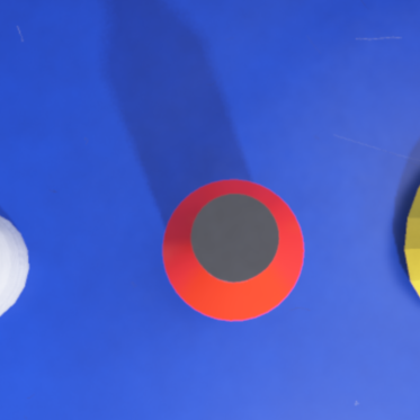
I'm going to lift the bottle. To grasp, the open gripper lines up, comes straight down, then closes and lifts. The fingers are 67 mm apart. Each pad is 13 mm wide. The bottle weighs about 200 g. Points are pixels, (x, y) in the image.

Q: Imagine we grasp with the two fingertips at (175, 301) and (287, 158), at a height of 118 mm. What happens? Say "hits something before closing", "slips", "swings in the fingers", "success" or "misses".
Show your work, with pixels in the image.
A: Way in: clear.
The fingers overlap it by 25 mm from their tips.
Width at the pads: 29 mm
Once gripped, the pads press on it about 20° from head-on.
Weight: about 200 g
Center of mass: (231, 255), 4 mm horizontally from the middle of where it's gripped
The pads can hold that.
Answer: success
